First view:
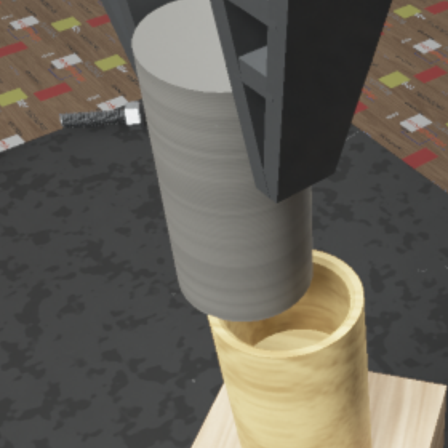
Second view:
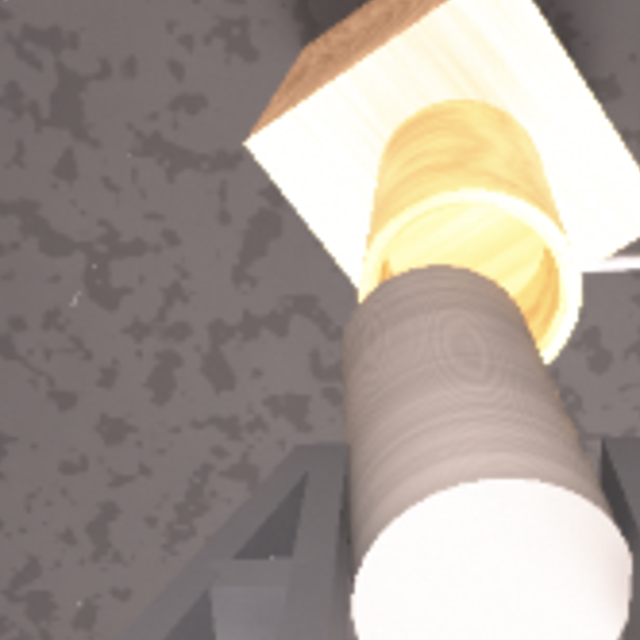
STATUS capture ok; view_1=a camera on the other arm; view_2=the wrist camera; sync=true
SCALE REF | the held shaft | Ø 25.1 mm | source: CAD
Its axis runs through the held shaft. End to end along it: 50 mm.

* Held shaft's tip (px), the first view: (246, 270)
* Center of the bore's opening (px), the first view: (286, 299)
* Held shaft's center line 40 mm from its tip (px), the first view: (227, 96)
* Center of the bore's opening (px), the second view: (469, 295)
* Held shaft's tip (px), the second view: (436, 352)
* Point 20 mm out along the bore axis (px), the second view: (474, 362)
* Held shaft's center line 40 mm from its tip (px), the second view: (479, 533)
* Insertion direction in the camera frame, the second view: [0.01, -0.39, 0.92]
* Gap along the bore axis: 7.6 mm
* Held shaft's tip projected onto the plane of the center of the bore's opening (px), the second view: (435, 327)
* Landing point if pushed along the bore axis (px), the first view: (251, 298)
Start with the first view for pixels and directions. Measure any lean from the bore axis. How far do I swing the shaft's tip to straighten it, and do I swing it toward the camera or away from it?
5°, toward the camera
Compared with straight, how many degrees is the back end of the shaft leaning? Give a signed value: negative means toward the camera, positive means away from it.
-5°
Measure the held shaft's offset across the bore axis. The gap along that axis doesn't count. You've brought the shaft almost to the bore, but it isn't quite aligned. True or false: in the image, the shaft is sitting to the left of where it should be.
True
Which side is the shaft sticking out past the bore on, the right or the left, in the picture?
left
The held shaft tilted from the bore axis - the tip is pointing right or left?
Left
